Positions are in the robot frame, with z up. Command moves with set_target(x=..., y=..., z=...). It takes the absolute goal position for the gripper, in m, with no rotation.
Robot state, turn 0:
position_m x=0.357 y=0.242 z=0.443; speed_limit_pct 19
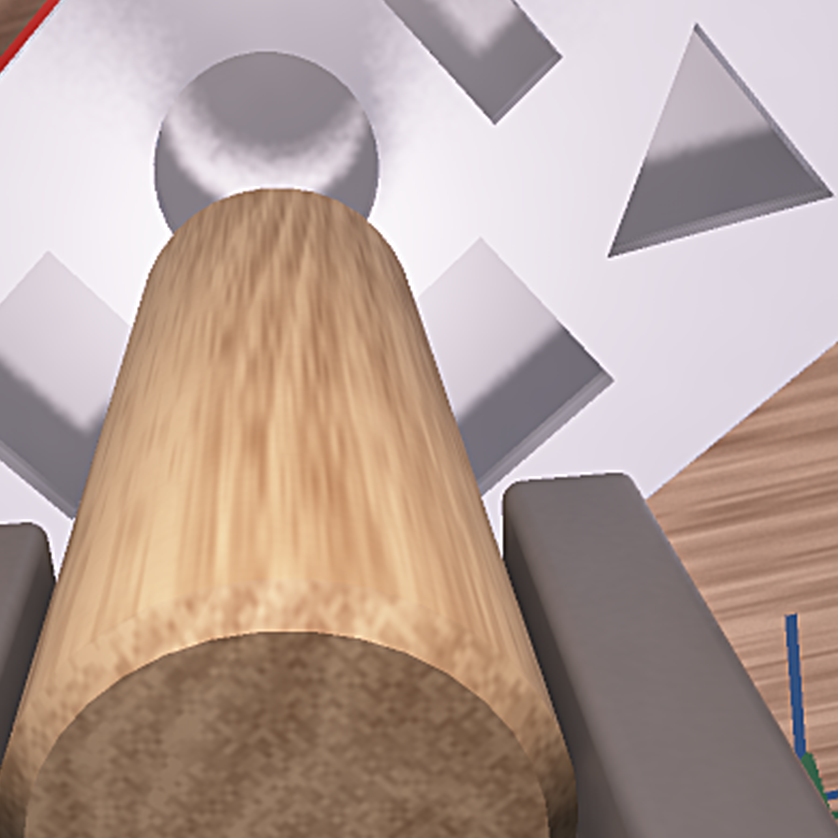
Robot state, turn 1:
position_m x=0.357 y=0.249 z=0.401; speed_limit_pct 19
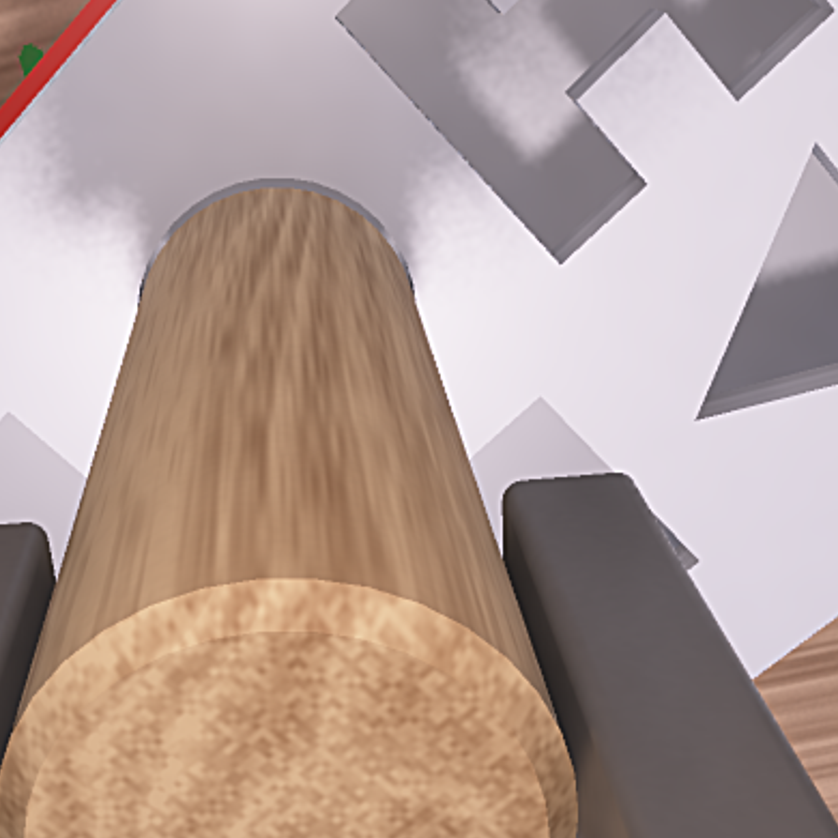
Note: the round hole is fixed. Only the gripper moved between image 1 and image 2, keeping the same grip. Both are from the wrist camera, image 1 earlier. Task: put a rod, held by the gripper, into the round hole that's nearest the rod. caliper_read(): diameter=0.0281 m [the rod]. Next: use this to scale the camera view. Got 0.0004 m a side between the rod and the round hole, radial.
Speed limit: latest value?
19%
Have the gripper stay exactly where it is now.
set_target(x=0.357, y=0.249, z=0.401)
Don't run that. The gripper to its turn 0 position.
set_target(x=0.357, y=0.242, z=0.443)
